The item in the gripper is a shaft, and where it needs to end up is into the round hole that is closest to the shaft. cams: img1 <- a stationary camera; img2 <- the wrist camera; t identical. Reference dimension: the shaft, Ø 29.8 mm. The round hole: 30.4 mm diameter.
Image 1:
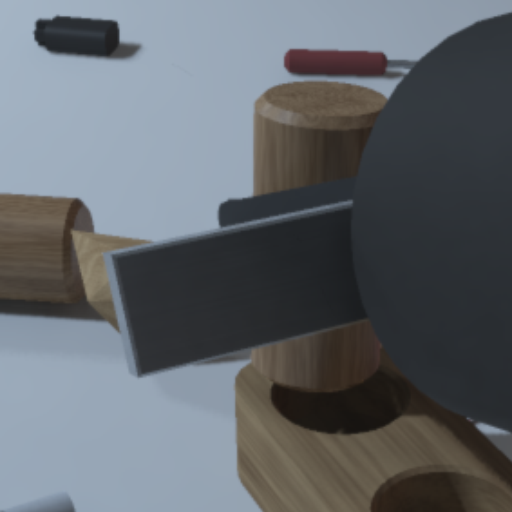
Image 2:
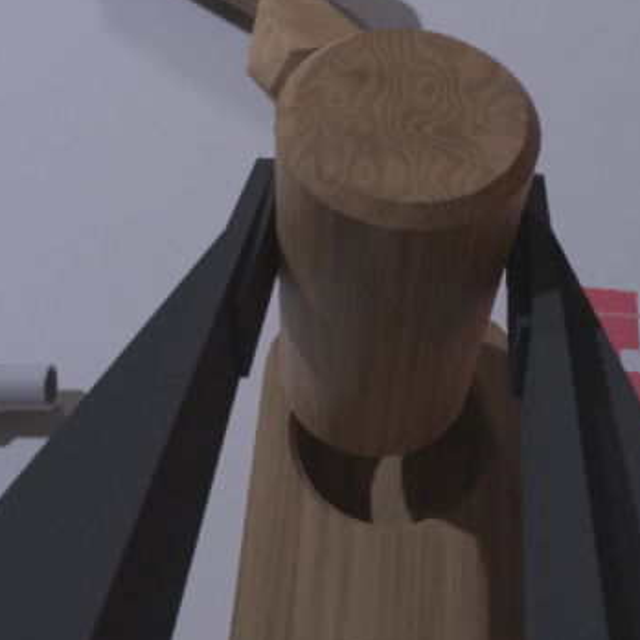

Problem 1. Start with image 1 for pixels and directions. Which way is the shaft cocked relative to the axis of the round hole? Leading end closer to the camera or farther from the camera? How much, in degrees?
closer, 6°

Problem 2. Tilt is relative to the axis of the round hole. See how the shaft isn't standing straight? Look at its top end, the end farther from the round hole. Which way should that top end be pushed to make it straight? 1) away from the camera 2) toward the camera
2

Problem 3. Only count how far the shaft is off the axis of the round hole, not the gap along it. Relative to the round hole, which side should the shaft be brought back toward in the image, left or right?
Right

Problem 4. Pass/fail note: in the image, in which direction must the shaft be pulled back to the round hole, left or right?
Right

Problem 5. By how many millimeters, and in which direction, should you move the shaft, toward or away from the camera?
5.0 mm toward the camera

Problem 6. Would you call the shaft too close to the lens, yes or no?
No

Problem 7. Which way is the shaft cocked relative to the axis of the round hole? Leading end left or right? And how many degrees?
left, 1°

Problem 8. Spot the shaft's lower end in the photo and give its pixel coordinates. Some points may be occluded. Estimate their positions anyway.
(314, 366)

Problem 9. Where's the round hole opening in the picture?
(340, 393)

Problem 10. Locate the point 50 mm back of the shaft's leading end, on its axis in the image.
(323, 154)

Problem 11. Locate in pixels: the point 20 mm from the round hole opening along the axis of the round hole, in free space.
(342, 318)

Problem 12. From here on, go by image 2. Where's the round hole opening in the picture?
(391, 427)

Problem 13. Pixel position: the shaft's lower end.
(374, 373)

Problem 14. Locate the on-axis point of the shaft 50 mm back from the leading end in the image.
(401, 176)

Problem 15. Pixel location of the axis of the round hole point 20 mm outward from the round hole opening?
(392, 376)

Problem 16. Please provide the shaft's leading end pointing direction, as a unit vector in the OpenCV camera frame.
[-0.06, 0.59, 0.80]

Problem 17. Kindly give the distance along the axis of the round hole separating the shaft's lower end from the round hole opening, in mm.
4.2 mm

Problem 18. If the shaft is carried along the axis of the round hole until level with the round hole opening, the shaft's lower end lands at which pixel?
(374, 384)

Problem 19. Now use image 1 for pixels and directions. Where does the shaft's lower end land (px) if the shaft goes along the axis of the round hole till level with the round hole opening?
(314, 381)

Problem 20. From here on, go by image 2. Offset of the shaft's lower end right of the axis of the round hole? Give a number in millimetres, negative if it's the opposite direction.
-2.6

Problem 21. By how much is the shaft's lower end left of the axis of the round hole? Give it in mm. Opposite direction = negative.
2.6
